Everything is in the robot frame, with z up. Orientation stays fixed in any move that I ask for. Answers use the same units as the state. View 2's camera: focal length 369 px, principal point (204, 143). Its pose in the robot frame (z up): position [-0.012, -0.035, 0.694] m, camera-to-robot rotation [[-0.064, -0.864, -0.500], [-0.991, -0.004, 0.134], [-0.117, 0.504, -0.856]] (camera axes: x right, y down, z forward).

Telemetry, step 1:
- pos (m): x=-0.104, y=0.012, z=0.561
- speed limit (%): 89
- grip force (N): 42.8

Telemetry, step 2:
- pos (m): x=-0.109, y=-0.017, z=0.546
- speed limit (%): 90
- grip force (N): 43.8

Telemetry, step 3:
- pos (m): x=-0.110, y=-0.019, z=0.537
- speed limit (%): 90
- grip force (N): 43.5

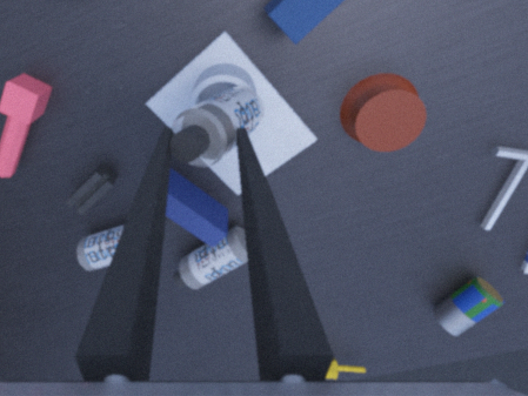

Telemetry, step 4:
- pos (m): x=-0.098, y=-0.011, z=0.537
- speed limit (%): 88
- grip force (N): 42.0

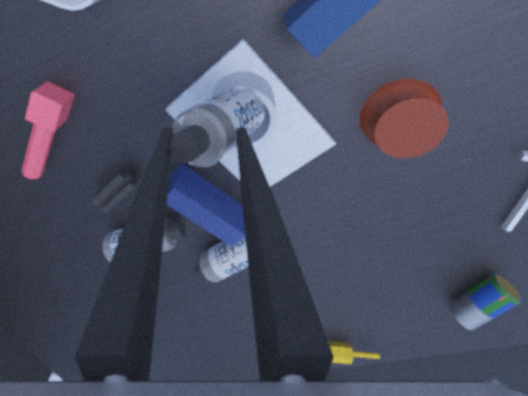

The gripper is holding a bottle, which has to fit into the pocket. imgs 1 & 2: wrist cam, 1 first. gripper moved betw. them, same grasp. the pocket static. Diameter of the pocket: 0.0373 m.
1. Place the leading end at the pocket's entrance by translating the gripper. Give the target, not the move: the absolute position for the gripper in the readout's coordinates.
x=-0.109, y=-0.010, z=0.530

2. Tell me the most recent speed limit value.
88%

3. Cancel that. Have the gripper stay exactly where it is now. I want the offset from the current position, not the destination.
x=0.000, y=0.000, z=0.000

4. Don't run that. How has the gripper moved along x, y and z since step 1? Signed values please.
x=0.006, y=-0.023, z=-0.024
